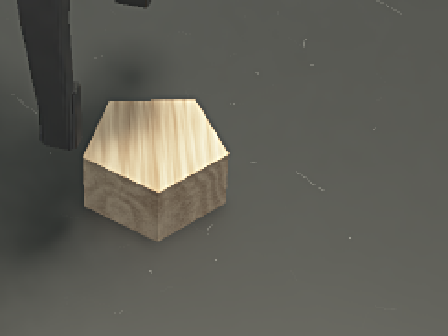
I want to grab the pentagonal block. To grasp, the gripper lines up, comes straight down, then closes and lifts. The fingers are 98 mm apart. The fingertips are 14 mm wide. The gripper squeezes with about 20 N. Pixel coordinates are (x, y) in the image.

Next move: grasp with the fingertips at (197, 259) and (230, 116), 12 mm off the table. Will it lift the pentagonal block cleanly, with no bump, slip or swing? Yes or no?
No
